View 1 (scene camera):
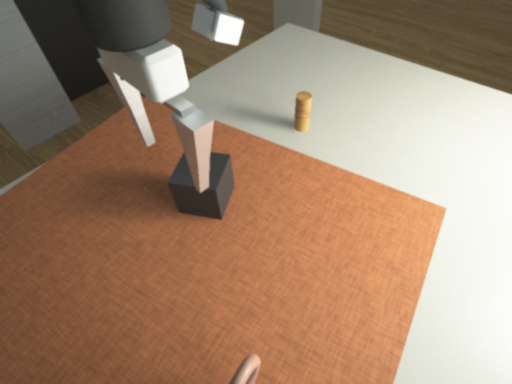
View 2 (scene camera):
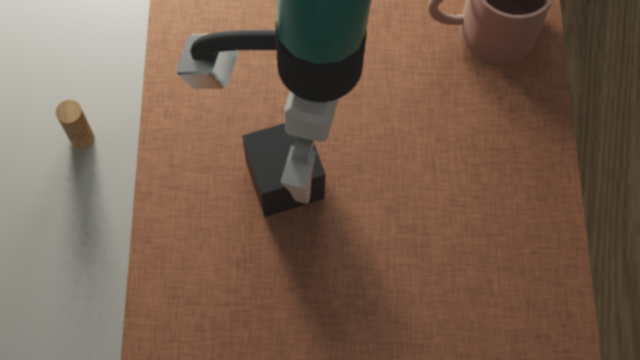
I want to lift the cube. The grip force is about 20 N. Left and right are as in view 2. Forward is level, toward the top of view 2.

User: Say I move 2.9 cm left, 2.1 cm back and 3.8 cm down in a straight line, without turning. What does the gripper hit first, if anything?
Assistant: The cube
